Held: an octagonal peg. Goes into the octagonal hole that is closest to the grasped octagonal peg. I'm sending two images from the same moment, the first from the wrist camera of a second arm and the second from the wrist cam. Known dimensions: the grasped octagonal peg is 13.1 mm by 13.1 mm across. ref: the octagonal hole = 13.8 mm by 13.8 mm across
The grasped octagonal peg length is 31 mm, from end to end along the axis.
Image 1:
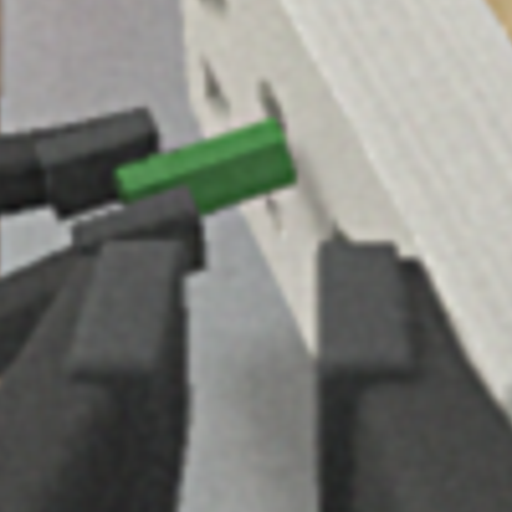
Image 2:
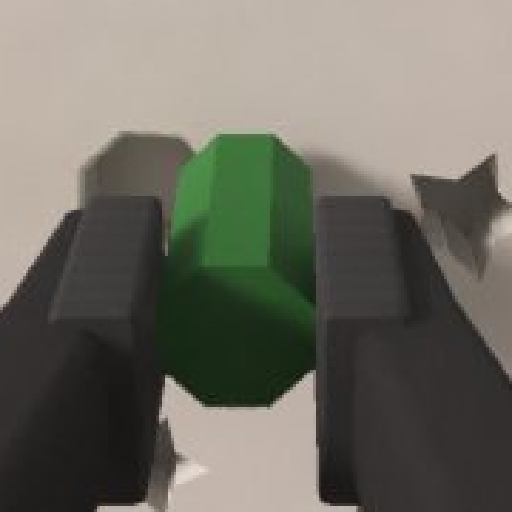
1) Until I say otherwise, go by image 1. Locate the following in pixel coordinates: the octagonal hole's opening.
[273, 117]

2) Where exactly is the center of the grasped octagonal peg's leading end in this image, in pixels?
[282, 151]

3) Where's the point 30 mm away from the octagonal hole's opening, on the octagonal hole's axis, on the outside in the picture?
[125, 165]

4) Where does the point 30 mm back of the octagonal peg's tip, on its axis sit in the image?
[129, 202]

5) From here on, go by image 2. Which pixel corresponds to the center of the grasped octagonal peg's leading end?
[246, 193]

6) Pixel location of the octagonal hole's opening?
[151, 201]

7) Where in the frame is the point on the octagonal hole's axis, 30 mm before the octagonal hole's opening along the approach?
[119, 339]

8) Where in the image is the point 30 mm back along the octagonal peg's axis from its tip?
[236, 333]

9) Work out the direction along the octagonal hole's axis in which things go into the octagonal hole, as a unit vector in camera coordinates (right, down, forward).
[0.00, -0.40, 0.92]

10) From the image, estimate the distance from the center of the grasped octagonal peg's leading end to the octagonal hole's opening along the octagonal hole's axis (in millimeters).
2.4 mm

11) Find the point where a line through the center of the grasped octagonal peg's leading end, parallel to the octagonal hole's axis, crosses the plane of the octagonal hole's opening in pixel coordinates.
[247, 184]

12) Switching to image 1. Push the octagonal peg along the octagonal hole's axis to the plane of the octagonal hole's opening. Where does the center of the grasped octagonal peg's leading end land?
[294, 147]

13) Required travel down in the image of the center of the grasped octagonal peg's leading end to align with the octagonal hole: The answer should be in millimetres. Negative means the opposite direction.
-6.7

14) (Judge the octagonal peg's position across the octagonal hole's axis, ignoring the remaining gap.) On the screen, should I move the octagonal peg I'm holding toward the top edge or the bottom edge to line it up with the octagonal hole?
top

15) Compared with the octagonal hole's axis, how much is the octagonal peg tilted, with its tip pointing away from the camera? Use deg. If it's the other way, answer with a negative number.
0

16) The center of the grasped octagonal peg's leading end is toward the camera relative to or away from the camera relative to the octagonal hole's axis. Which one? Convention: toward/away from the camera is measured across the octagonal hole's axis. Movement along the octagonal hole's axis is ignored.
toward

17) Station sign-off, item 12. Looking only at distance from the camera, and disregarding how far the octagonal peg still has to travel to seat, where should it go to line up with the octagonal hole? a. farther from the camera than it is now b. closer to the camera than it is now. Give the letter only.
a

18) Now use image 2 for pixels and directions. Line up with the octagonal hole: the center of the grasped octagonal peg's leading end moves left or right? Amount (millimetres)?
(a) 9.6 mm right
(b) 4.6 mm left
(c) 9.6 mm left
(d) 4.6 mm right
c
